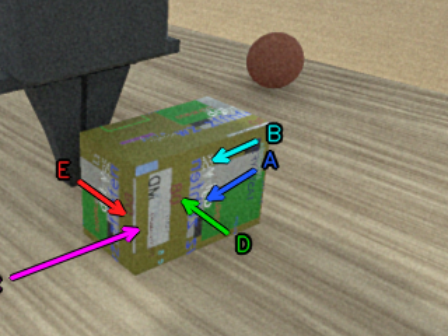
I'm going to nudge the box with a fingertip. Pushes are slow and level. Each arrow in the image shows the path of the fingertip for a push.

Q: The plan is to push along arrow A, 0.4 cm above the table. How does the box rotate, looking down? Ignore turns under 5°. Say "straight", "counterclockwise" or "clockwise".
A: straight
